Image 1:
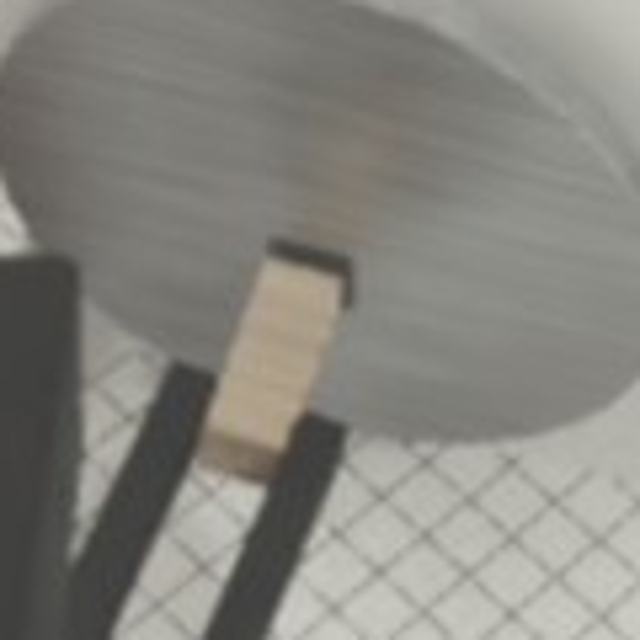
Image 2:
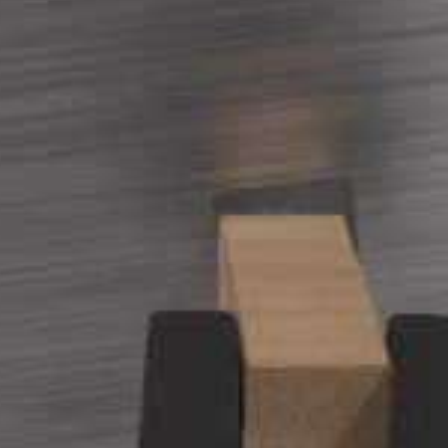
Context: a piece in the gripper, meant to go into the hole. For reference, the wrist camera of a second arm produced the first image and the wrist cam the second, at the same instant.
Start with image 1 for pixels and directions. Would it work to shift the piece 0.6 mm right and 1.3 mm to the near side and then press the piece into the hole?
Not yet. Tilt the piece's rear end 2° left, pivoting on its tip. Roll it 8° counterclockwise, as seen from its rear end. Then make that move, and slide it straight in.

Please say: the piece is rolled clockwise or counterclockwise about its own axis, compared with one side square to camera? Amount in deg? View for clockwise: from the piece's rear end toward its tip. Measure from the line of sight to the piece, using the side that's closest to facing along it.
Hard to tell from this view: somewhere between 14° clockwise and 14° counterclockwise. A closer look or another angle would help.

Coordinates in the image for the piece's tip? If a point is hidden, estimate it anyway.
(299, 290)

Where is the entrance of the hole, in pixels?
(311, 274)

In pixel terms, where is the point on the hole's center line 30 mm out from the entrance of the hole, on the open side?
(230, 470)

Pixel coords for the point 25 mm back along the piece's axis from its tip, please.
(240, 456)

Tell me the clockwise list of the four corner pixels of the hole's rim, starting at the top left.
(266, 235), (355, 258), (355, 312), (269, 290)

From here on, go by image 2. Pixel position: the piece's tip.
(279, 272)

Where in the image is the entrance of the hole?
(288, 247)

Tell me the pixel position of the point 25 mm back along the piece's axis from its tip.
(316, 427)

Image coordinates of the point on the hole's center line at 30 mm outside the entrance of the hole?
(315, 433)

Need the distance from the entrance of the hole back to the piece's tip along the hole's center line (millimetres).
2.1 mm

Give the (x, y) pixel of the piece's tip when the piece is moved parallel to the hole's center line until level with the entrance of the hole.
(278, 261)

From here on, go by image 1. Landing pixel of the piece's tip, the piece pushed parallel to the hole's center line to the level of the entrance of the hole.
(304, 277)
